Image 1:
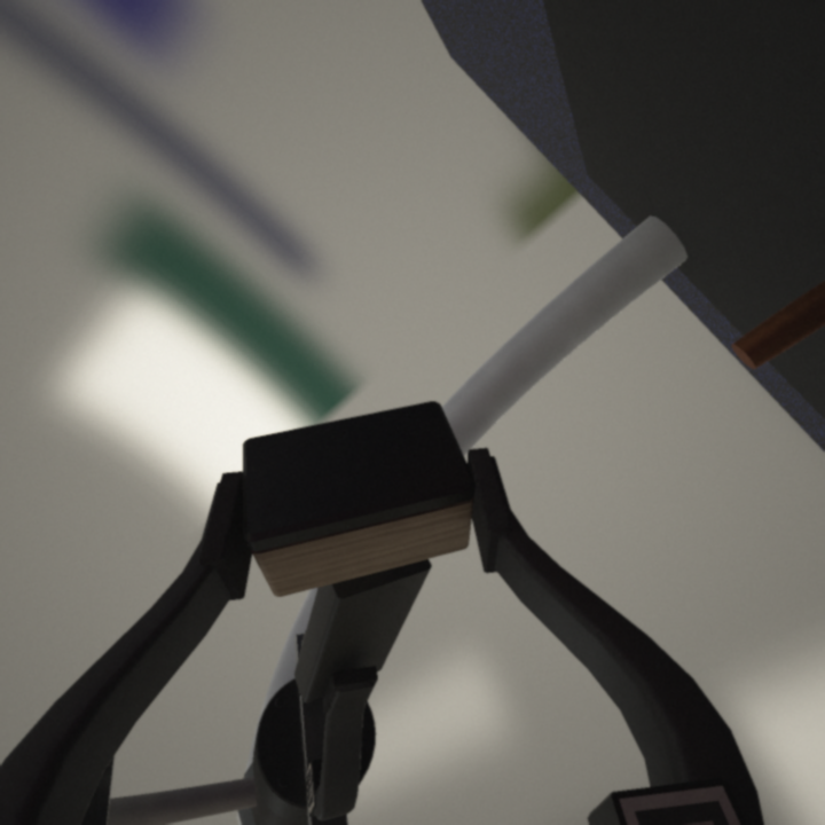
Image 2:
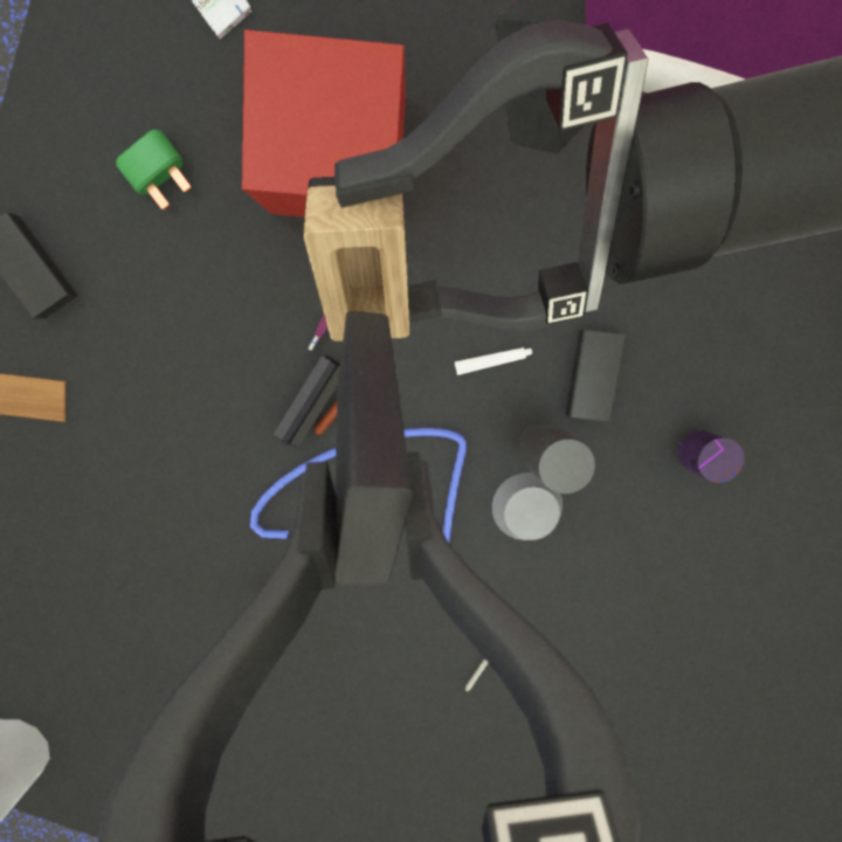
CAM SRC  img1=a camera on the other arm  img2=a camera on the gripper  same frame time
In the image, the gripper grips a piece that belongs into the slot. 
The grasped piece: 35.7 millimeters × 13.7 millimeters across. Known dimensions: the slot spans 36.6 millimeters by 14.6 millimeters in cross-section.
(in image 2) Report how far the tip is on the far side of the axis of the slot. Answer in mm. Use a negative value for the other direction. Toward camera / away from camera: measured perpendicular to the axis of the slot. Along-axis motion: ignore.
3
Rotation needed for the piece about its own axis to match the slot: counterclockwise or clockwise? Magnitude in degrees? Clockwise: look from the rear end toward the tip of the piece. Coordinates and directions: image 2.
Counterclockwise, 13.7°
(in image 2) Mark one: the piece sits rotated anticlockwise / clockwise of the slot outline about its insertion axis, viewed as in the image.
clockwise
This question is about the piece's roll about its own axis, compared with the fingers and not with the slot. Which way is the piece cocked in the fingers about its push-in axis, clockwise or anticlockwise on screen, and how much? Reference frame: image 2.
clockwise, 13.9°
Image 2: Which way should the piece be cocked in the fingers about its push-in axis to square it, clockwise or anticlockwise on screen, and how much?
anticlockwise, 13.9°
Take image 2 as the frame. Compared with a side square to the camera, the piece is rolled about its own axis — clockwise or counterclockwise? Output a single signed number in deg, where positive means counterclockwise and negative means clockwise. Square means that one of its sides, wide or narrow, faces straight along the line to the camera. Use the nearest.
-9.0
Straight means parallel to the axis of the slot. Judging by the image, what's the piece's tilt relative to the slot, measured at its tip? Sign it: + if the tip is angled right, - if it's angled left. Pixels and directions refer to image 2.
-1.6°
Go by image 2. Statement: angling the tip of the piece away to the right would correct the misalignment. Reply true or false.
true
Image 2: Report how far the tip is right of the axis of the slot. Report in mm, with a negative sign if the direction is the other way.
-1
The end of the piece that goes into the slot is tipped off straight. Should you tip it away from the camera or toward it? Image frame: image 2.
toward
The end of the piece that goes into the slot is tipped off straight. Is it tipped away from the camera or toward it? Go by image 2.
away
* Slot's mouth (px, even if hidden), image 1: [364, 523]
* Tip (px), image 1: [379, 565]
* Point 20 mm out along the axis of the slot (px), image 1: [370, 557]
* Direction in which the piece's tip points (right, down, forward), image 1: [0.27, -0.78, -0.56]
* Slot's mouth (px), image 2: [363, 292]
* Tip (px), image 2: [361, 359]
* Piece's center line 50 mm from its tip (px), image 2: [366, 467]
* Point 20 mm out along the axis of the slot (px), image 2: [363, 335]
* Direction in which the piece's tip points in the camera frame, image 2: [-0.12, -0.66, 0.75]
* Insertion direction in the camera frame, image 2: [-0.06, -0.87, 0.49]
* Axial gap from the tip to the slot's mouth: 28 mm
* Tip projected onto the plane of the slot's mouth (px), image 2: [361, 297]
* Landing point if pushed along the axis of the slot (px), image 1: [372, 518]
